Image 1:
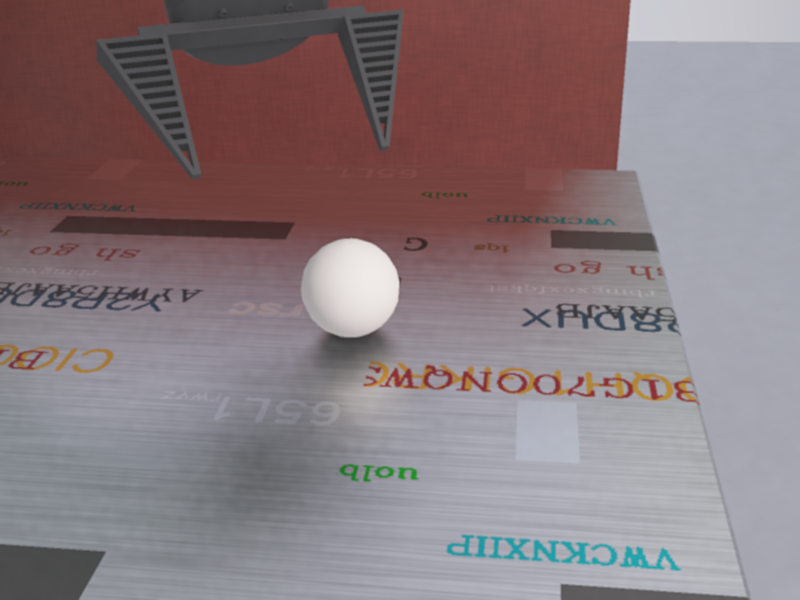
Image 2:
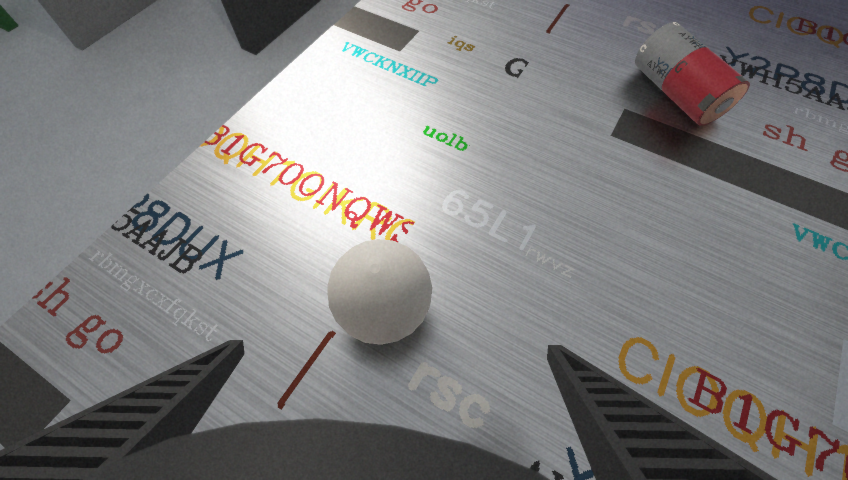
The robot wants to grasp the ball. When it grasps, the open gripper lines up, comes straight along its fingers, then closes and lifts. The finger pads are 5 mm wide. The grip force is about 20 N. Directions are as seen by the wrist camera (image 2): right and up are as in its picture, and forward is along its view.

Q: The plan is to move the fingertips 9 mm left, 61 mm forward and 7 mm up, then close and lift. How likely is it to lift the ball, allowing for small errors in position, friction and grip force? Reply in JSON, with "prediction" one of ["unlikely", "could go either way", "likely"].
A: {"prediction": "likely"}

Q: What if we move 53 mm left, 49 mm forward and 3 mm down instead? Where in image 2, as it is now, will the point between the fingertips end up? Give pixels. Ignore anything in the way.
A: (275, 327)

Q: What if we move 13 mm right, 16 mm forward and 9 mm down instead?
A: (435, 363)

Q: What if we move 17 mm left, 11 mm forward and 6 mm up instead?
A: (344, 323)

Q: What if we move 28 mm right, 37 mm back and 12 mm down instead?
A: (510, 446)

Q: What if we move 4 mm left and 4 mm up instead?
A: (383, 334)

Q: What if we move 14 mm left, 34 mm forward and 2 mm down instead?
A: (364, 331)

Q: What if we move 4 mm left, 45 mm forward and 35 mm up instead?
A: (392, 235)

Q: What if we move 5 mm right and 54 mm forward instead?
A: (414, 317)
